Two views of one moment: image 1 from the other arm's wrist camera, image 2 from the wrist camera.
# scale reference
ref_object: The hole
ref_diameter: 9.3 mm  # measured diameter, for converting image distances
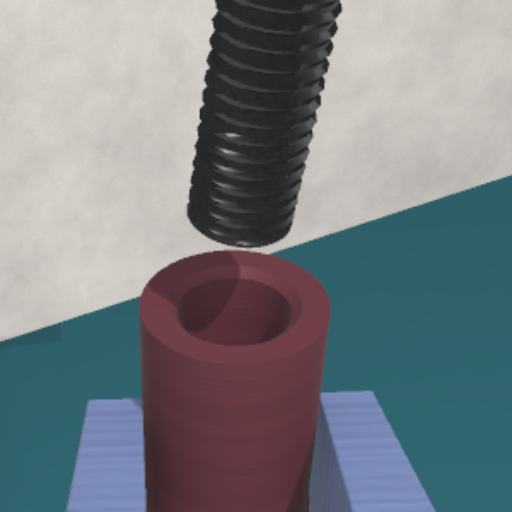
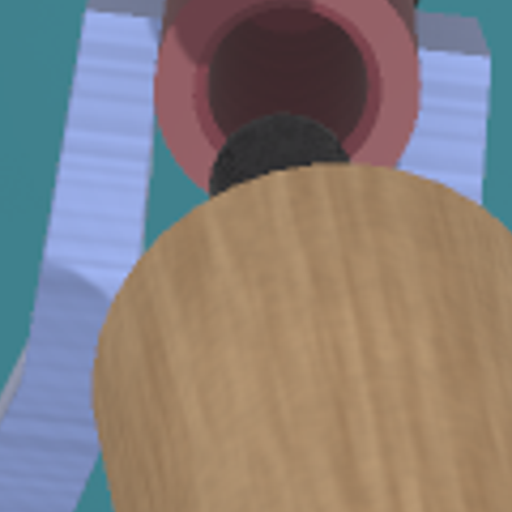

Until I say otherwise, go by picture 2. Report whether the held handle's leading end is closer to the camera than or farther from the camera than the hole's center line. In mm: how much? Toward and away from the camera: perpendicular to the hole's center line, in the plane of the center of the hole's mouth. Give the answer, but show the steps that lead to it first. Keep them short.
Picture 2: tip at [279, 179], hole at [287, 92]
Picture 1: tip at [239, 218], hole at [234, 303]
Let g be the gap along the axis, d the offset away from picture 2's camera, and s the offset to the right in picture 2
s ≈ -0.3 mm
In picture 2 it looks 4.6 mm out along the axis: 0.34 g + 0.94 d = 4.6
In picture 1 it looks 6.2 mm out along the axis: 0.8 g - 0.58 d + 0.12 s = 6.2
Solving: g = 9.0 mm, d = 1.6 mm
Final answer: Farther, 1.6 mm

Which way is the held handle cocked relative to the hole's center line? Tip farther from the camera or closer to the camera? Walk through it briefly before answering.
If it were straight, the held handle would be seen about 22° from end-on
It's seen about 25° from end-on
Its back end leans 25 - 22 = 3° farther from the camera, so its tip points closer to the camera
Final answer: Closer

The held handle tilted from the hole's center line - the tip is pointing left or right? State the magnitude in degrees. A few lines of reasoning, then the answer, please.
Tip at [279, 179]
30 mm back along its center line: [343, 455]
If it were straight, that would be at [271, 432]
The difference has a component of 72.5 px right
At about 21.92 px/mm, that's 72.5 / 21.92 = 3.3 mm
Its back end leans asin(3.3 / 30) = 6° that way, so its tip points left
Final answer: Left, 6°
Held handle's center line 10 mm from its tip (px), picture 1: [262, 92]
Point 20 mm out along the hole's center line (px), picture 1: [244, 63]
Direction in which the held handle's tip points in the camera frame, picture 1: [-0.08, 0.71, 0.70]
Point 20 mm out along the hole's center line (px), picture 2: [283, 233]
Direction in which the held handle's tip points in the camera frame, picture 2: [-0.07, -0.62, 0.78]
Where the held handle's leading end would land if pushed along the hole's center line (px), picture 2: [281, 119]
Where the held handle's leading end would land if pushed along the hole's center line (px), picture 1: [234, 316]

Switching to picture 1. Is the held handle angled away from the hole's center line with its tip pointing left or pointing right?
Left

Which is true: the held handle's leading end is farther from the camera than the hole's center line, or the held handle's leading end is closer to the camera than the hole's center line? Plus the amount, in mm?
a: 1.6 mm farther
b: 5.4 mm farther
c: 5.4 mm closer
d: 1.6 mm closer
d

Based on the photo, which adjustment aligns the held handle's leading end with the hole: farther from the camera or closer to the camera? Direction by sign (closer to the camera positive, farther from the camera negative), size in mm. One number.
-1.6
